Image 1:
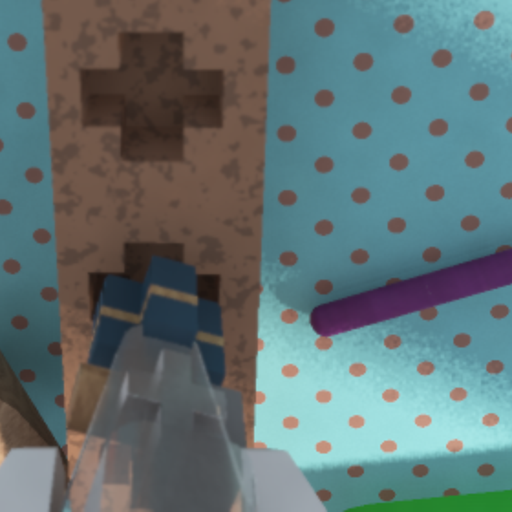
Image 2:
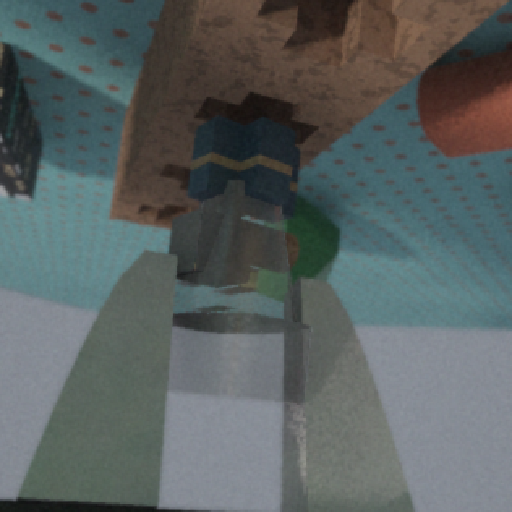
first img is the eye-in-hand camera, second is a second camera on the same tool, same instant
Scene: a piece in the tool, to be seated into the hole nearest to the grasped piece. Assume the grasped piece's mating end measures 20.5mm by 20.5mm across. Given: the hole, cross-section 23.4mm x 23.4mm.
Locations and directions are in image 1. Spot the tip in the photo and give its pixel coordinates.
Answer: (157, 305)

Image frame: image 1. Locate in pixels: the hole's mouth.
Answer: (154, 298)

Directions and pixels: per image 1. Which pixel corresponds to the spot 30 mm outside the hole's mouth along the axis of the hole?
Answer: (147, 457)

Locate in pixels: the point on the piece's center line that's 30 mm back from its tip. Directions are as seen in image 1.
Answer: (151, 472)

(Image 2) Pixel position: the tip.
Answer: (250, 137)

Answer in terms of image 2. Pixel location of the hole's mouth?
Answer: (256, 122)

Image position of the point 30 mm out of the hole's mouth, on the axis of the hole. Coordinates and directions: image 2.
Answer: (239, 267)

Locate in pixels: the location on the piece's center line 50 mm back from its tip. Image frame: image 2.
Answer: (220, 385)

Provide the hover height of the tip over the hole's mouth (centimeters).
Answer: 0.29 cm

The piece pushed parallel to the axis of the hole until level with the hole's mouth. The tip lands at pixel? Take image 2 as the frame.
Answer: (251, 123)

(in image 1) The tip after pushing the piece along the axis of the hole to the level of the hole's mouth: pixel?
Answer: (158, 293)

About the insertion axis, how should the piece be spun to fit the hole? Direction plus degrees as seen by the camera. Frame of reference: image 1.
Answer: CCW 16.4°

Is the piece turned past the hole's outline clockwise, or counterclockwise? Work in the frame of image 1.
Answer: clockwise

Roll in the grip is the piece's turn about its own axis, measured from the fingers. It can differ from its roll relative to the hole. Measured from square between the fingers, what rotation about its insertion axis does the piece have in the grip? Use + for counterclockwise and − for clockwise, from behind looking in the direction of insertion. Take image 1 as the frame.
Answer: -18.2°

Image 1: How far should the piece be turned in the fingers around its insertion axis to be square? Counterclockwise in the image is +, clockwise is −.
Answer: 18.2°
